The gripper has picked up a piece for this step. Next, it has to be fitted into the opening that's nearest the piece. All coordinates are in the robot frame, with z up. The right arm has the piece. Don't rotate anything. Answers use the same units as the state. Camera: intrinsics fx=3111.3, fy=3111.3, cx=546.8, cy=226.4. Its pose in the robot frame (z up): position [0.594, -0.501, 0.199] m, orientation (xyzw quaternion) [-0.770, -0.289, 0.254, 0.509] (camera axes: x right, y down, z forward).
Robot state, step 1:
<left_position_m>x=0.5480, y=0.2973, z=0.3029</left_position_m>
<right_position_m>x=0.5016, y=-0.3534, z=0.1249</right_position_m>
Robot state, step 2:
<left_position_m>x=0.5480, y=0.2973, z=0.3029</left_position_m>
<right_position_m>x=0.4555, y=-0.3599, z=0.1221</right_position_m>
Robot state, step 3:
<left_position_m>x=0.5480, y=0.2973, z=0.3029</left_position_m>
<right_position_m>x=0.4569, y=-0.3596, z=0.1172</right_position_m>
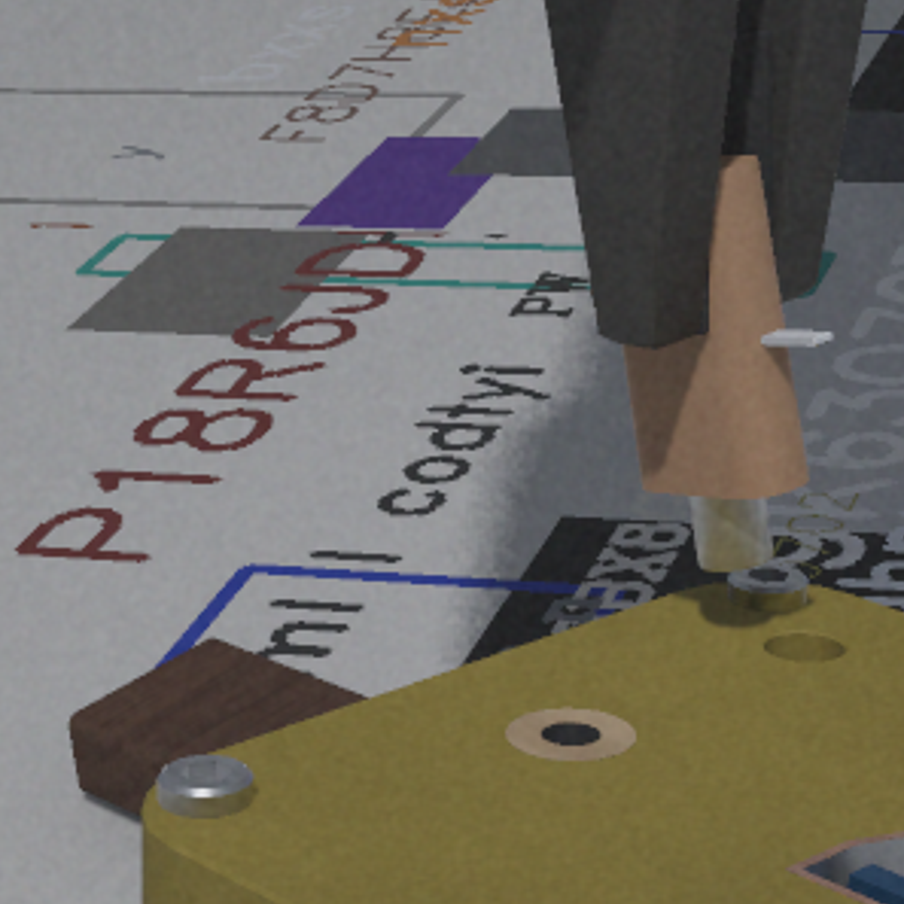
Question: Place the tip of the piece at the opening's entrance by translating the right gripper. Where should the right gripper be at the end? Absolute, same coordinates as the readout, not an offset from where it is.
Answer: x=0.4611, y=-0.3579, z=0.1111
